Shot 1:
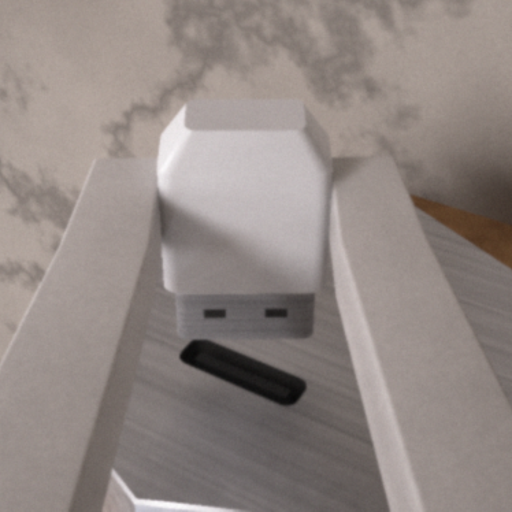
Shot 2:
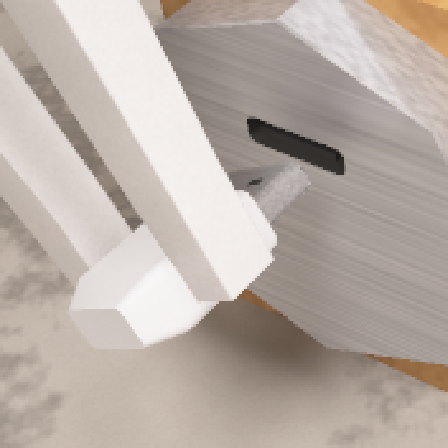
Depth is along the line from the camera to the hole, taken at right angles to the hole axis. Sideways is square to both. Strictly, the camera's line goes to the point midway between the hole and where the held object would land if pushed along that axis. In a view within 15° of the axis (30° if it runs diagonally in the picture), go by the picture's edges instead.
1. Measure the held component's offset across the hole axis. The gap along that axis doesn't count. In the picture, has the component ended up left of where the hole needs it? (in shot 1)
No
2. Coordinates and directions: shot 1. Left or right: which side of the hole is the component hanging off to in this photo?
right
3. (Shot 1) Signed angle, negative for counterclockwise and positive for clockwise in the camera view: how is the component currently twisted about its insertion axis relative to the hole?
-31.4°
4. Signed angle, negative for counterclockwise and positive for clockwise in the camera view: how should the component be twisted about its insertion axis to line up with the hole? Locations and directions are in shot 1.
31.4°
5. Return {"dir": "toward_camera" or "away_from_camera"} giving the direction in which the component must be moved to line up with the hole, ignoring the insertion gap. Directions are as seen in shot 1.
{"dir": "toward_camera"}
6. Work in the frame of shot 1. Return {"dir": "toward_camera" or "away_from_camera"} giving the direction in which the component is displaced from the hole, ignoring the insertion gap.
{"dir": "away_from_camera"}
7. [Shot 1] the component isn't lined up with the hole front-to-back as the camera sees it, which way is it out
back, away from the camera
